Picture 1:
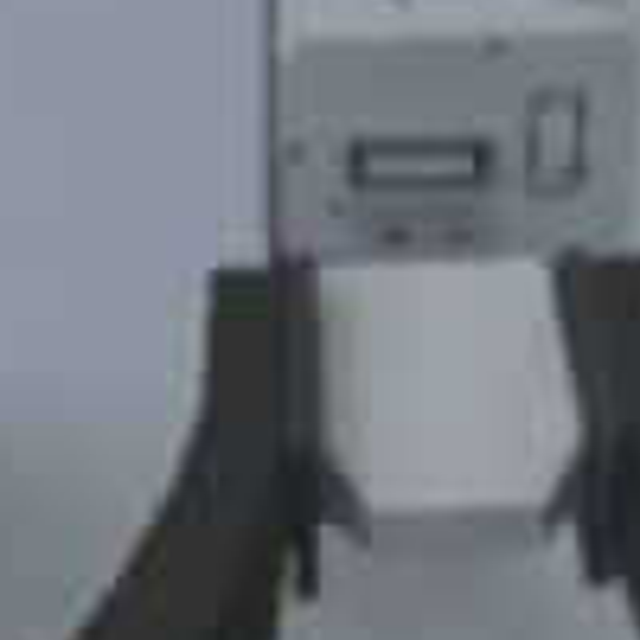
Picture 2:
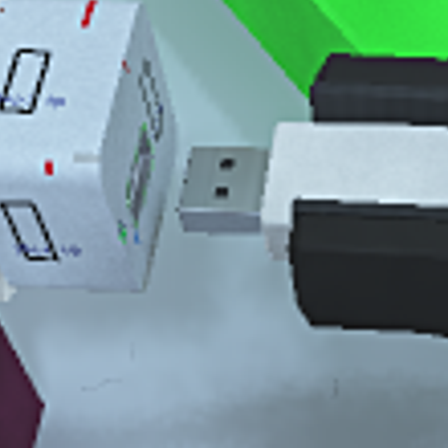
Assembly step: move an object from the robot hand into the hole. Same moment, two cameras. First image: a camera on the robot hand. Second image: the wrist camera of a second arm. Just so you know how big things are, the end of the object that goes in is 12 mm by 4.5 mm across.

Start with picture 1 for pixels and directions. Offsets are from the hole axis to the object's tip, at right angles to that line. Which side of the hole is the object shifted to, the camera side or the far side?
The far side, 2.0 mm.
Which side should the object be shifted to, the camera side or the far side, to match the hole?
The camera side, 2.0 mm.
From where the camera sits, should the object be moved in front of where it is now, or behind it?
in front
